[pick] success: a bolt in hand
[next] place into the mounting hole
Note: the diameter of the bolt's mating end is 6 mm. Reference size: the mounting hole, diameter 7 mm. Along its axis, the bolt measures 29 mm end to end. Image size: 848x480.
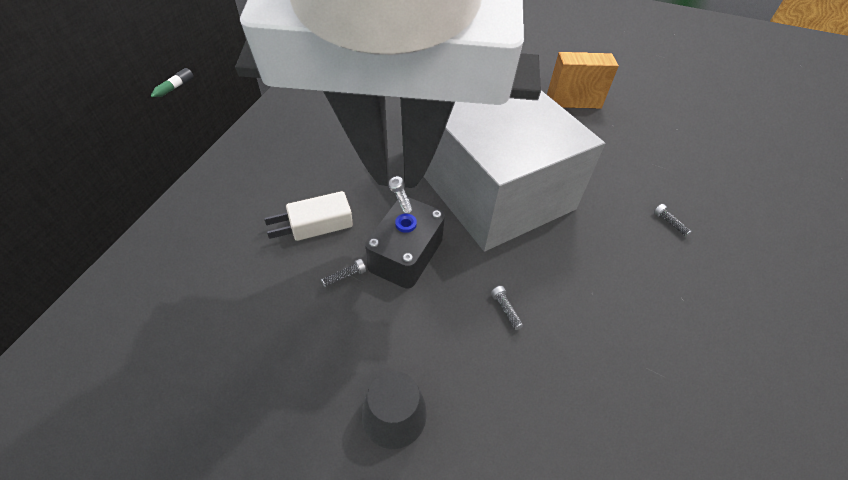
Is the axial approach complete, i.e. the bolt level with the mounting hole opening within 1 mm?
yes

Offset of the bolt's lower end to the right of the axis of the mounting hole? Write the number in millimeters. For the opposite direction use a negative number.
0.9

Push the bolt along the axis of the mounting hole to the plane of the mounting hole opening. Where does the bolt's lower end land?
(407, 210)

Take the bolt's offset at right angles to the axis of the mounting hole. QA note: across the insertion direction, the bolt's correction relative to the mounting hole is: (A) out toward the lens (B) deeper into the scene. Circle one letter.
A

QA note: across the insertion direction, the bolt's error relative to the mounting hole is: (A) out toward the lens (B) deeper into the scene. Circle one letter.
B

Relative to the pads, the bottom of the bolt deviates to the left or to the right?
right

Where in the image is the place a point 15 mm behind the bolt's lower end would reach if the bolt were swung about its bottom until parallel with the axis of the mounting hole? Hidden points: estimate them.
(407, 193)

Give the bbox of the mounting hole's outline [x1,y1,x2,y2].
[400, 217, 411, 225]

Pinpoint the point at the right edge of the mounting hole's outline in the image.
(411, 221)

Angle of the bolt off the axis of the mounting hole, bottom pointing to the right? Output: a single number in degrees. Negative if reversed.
15

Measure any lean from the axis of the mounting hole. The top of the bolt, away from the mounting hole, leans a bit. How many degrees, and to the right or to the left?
15° to the left

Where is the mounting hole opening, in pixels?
(406, 221)

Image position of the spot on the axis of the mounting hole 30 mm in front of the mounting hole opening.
(406, 188)

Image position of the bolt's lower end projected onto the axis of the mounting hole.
(406, 220)

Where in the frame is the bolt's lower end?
(407, 209)

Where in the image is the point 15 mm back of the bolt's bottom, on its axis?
(401, 195)

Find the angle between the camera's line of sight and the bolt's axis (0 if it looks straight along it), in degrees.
40

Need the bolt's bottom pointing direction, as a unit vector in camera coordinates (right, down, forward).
[0.22, 0.54, 0.81]

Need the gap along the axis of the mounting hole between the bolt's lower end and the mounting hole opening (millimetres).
0.9

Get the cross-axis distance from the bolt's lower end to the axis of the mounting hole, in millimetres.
9.5
